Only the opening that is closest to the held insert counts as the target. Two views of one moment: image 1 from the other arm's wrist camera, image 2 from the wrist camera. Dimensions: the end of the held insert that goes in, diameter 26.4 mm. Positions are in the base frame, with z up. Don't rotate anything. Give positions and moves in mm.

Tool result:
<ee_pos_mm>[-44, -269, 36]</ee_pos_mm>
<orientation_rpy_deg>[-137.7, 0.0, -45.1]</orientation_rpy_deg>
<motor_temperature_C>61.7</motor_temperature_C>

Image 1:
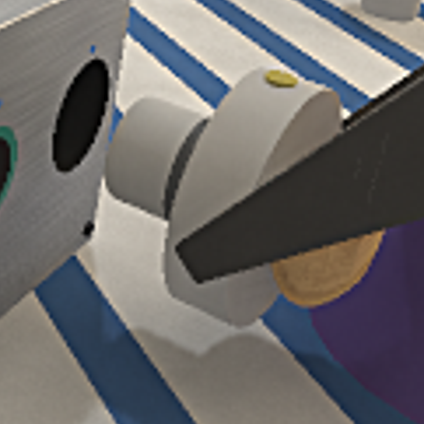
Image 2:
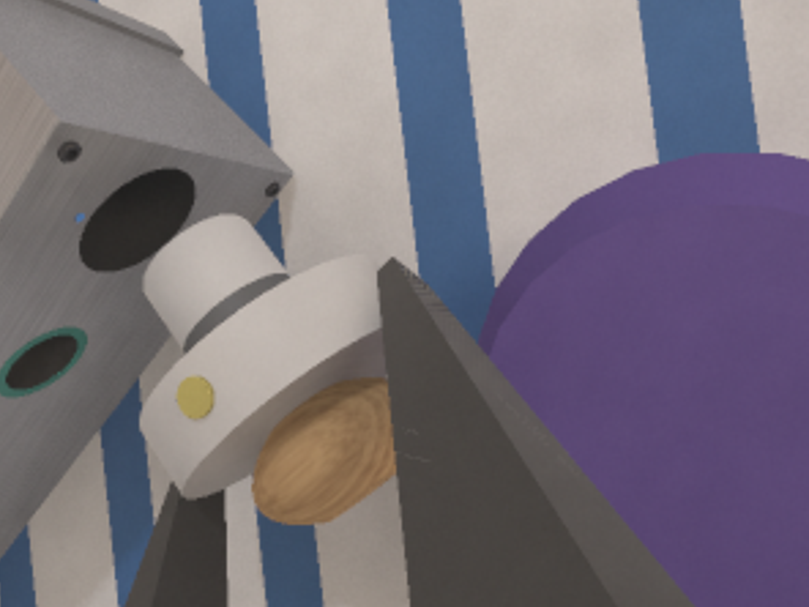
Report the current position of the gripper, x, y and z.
[-44, -269, 36]
